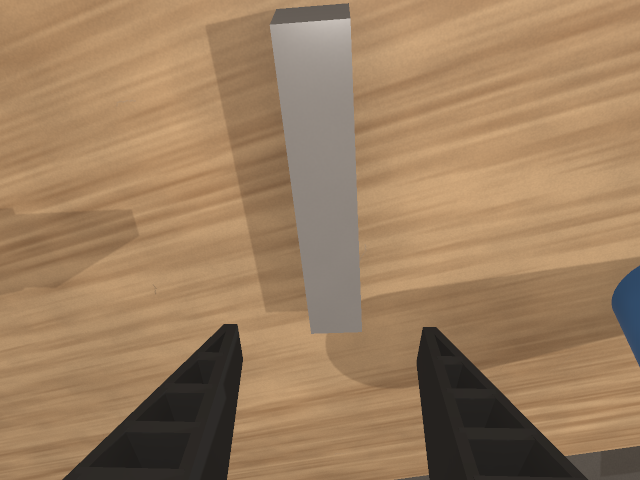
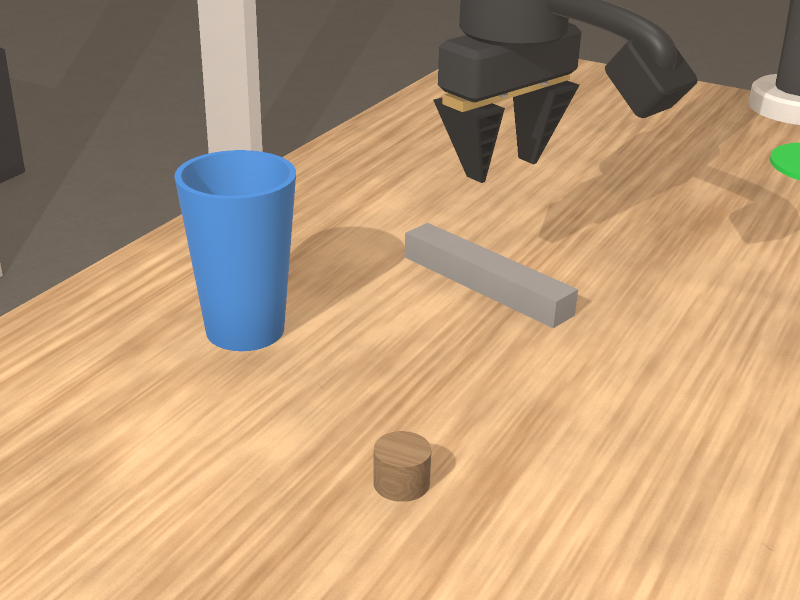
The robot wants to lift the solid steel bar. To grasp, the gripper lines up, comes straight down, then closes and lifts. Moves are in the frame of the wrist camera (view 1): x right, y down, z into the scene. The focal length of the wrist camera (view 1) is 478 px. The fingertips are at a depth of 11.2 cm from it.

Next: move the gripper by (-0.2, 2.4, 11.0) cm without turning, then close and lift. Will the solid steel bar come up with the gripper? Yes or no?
No

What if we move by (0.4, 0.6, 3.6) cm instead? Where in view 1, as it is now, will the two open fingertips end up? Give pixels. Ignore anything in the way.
(270, 336) and (406, 338)

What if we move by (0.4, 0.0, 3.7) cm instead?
(273, 317) and (408, 319)

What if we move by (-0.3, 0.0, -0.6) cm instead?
(224, 347) and (412, 350)

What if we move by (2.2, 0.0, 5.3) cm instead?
(329, 309) and (451, 311)

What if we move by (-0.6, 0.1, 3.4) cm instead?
(238, 323) and (375, 325)

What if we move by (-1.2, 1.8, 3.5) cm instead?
(220, 375) and (355, 378)
